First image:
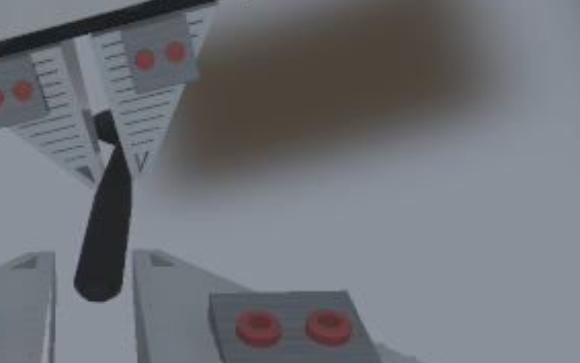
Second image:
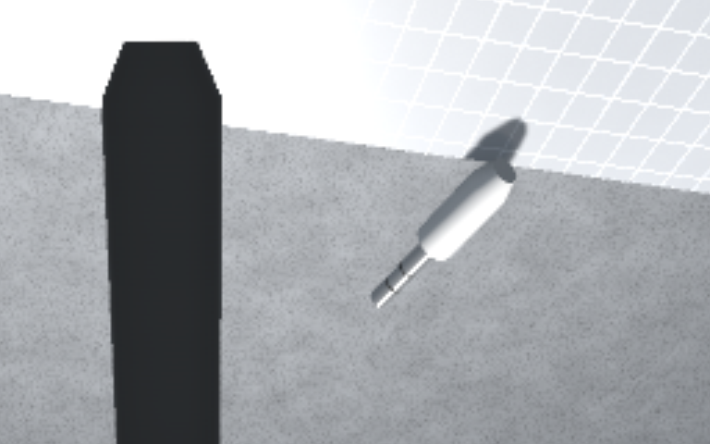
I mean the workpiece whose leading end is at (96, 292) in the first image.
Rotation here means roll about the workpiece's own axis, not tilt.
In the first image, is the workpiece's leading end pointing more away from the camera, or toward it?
Toward
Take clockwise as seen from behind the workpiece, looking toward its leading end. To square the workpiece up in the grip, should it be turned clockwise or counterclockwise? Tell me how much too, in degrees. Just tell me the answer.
18 degrees clockwise
